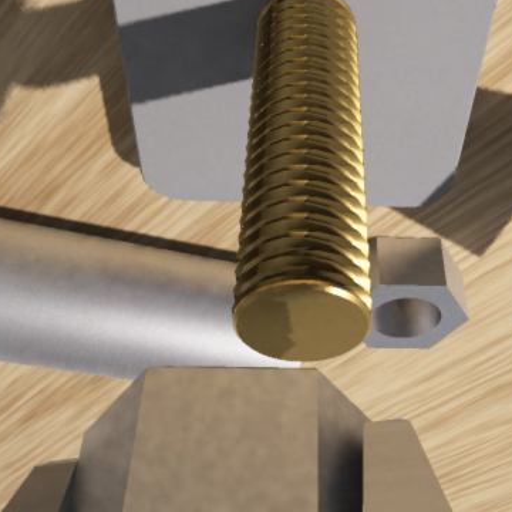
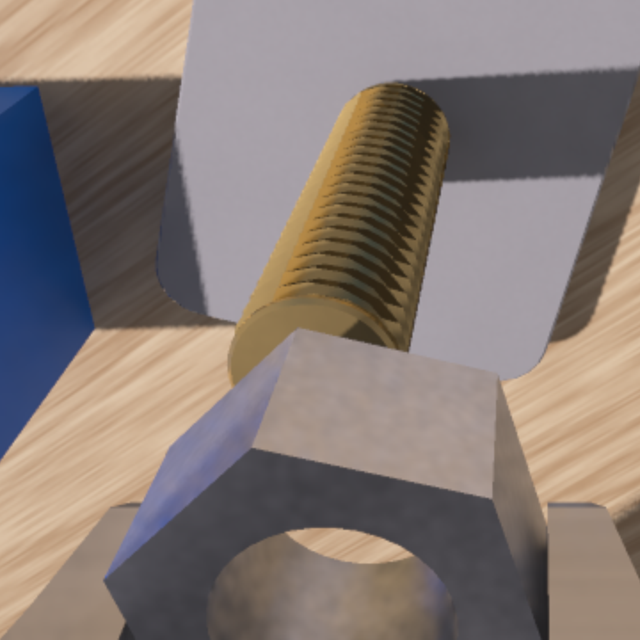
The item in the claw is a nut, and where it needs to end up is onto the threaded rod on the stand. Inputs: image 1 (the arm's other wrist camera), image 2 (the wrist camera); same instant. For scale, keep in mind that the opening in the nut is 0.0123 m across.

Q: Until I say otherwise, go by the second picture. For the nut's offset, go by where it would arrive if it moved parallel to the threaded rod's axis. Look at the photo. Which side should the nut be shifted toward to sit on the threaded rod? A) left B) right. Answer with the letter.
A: A
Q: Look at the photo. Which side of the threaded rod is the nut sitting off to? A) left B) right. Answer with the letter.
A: B
